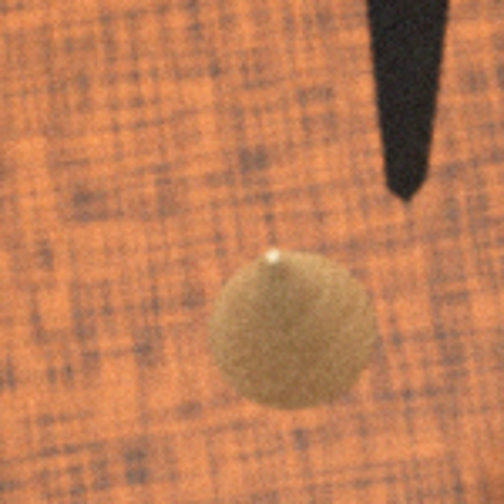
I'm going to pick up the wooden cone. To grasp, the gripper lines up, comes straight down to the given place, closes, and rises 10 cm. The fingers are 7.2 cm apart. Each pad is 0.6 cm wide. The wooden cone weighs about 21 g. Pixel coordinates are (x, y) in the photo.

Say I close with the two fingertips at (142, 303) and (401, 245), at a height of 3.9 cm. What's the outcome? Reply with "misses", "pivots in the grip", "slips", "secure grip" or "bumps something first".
secure grip
